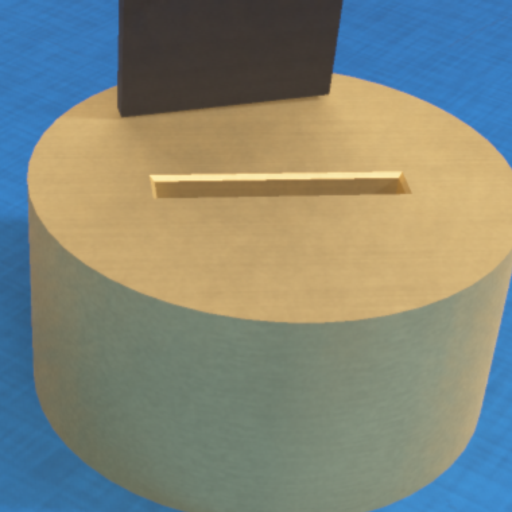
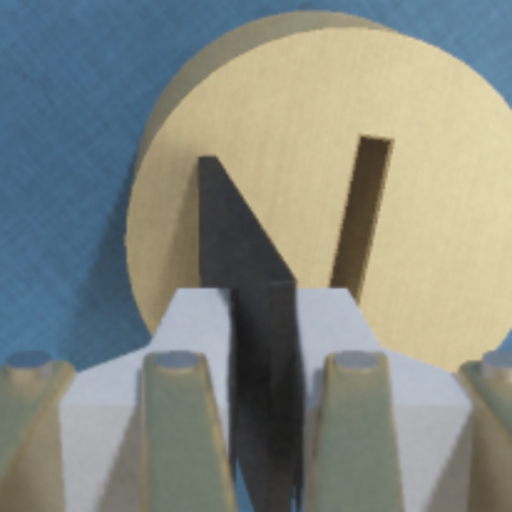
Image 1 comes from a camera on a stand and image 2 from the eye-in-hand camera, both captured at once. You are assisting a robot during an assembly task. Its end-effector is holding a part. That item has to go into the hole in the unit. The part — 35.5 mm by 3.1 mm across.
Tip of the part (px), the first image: (224, 101)
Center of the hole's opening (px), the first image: (280, 184)
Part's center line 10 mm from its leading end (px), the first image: (228, 48)
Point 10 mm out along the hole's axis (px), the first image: (286, 125)
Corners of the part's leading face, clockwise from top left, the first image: (116, 107), (323, 85), (329, 95), (121, 118)
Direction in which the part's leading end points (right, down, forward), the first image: [-0.05, 0.72, 0.69]
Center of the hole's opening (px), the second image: (354, 242)
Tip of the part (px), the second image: (207, 254)
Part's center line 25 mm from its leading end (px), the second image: (233, 313)
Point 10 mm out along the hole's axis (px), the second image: (366, 262)
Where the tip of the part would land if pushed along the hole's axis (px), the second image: (207, 252)
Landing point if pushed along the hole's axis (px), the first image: (224, 105)

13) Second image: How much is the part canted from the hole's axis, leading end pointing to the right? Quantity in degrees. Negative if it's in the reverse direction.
-6

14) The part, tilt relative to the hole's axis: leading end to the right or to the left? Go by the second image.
Left

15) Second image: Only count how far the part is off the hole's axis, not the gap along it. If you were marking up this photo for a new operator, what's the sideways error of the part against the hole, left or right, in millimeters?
Left, 24.9 mm

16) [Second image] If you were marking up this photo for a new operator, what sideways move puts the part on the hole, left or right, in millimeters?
Right, 24.9 mm

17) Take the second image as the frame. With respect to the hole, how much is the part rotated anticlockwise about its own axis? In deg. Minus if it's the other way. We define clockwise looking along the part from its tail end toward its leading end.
9

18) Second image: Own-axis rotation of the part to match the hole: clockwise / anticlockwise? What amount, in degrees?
9° clockwise

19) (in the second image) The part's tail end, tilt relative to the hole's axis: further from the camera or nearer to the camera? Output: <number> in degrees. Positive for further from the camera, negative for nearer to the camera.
3

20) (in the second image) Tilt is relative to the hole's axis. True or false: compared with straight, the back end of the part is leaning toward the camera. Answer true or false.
false

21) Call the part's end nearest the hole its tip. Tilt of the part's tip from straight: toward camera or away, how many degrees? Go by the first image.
Away, 7°

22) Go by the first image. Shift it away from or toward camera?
Toward

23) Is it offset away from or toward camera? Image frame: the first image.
Away
